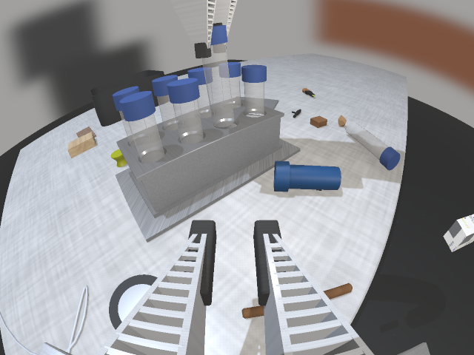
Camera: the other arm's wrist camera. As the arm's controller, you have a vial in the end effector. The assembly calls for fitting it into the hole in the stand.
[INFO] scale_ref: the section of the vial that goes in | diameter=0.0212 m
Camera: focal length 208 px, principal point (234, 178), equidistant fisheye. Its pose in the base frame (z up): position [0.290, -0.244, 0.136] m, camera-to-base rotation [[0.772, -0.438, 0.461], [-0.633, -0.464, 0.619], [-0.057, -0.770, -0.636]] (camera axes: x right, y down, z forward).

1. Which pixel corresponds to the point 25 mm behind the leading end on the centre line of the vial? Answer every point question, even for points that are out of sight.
(220, 99)

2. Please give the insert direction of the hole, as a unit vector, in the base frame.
[0.00, 0.00, -1.00]

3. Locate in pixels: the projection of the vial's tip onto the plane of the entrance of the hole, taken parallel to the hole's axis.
(223, 123)

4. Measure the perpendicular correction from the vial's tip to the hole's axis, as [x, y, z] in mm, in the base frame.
[2.4, -0.7, 0.0]

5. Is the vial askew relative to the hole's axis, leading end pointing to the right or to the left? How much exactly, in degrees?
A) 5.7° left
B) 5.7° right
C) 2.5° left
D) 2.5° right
D

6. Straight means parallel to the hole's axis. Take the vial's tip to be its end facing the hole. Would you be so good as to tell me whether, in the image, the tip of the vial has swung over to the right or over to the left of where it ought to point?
It has swung 2.5° over to the right.

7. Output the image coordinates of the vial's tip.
(223, 122)

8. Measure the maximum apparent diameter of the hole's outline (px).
22

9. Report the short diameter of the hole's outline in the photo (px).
9

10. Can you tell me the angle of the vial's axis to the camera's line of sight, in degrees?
61.2

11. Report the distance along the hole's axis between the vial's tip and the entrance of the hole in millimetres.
1 mm

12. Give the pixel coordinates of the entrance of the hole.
(226, 123)

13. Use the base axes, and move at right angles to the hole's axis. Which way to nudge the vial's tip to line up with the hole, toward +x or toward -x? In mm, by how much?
2 mm +x

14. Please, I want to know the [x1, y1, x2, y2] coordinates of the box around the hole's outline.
[215, 119, 237, 128]

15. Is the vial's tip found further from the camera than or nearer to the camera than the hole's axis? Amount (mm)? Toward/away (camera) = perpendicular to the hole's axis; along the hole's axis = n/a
Unclear from this view: probably between 6 mm nearer and 5 mm further. I'd look again from closer, or from another side.

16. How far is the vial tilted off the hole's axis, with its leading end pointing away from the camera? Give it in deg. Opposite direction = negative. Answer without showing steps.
4.9

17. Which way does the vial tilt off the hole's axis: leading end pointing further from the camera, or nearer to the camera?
further
